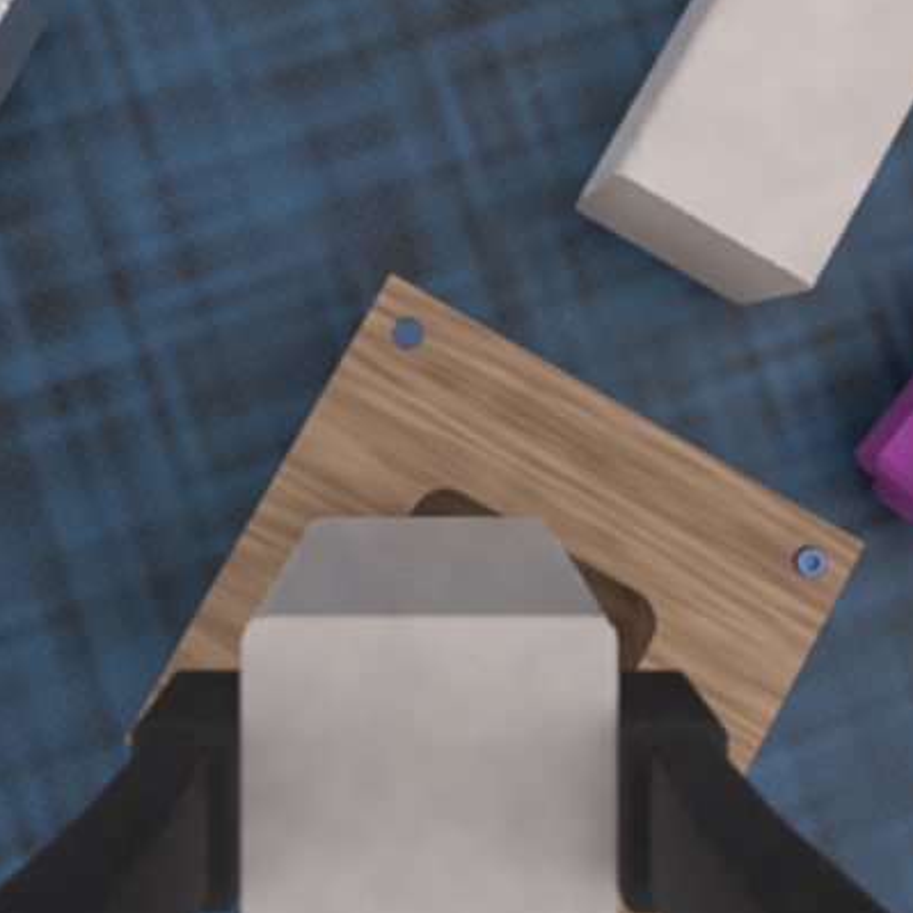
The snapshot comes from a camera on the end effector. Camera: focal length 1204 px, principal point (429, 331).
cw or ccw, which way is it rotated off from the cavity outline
ccw

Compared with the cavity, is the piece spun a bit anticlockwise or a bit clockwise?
anticlockwise

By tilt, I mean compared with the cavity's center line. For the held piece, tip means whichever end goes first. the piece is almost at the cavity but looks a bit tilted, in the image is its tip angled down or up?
its tip is angled up.

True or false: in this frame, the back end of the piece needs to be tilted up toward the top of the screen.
True

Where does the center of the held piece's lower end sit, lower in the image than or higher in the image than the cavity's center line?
Higher

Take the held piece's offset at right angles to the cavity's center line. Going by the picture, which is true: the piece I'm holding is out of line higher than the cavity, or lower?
higher

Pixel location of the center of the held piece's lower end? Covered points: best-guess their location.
(429, 638)

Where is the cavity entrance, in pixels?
(484, 664)

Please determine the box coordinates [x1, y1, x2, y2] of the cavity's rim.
[294, 475, 669, 855]

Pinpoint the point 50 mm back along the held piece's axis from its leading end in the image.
(429, 800)

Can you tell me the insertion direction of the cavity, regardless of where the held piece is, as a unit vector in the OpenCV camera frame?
[-0.07, 0.05, 1.00]

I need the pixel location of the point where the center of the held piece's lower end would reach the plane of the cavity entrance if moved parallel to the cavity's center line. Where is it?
(426, 631)

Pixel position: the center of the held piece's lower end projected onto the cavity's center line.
(488, 672)
